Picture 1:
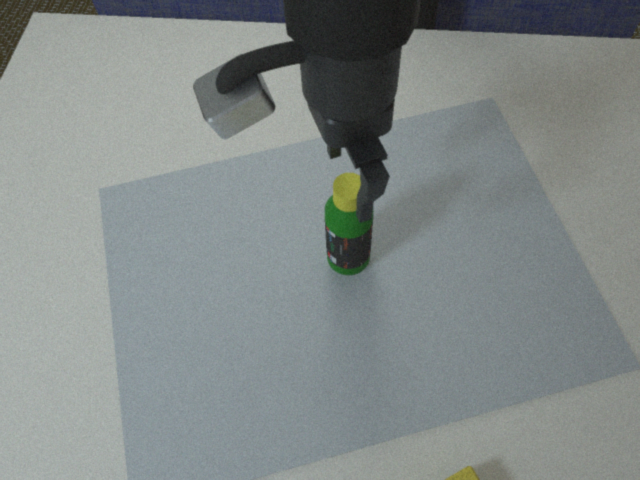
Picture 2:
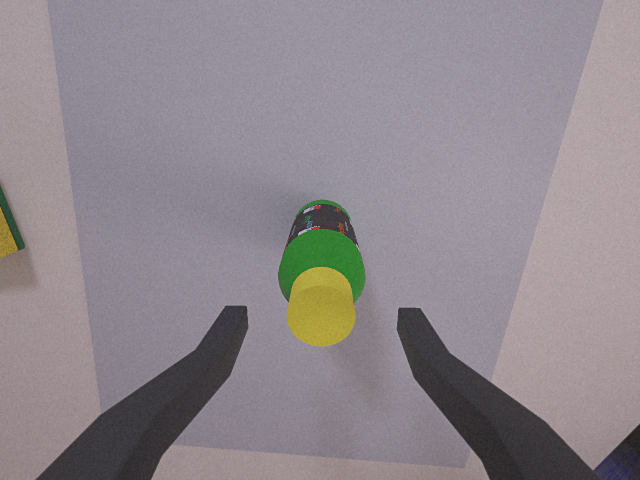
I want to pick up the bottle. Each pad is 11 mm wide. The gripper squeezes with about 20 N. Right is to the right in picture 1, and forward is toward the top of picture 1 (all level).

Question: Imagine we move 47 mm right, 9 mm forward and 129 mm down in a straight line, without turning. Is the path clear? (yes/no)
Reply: no
